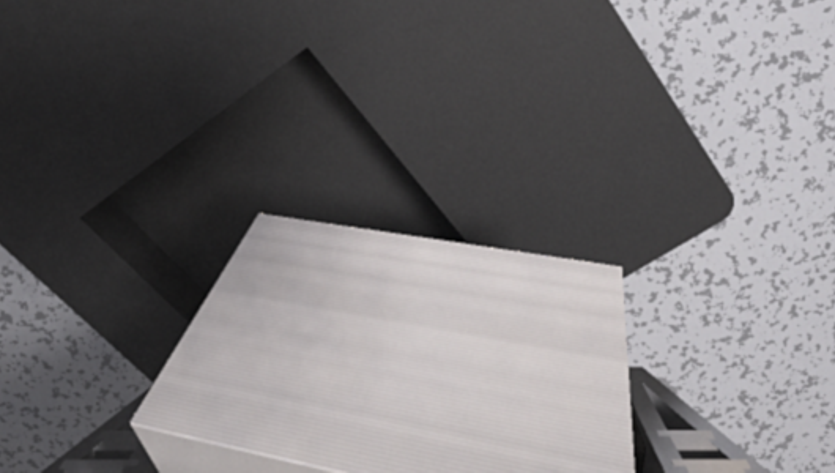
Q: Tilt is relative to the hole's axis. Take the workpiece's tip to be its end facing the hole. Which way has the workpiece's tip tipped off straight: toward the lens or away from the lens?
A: Toward the lens, by 18°.
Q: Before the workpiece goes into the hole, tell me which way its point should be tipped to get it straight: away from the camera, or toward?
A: Away
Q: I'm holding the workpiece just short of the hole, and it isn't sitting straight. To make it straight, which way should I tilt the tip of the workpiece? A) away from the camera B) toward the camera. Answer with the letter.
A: A
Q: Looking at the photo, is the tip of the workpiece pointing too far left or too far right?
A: It's pointing too far right.
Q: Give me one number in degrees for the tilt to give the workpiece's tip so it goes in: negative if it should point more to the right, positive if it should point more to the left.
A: +9°
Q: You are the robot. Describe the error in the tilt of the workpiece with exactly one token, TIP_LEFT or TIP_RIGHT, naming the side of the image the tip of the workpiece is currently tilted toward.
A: TIP_RIGHT
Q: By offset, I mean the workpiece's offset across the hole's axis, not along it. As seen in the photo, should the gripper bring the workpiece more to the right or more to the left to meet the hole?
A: It should bring it more to the left.
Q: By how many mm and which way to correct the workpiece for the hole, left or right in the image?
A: 29 mm left
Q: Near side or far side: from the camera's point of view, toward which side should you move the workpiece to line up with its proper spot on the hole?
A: Near side
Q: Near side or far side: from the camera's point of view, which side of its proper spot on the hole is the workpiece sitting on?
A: Far side
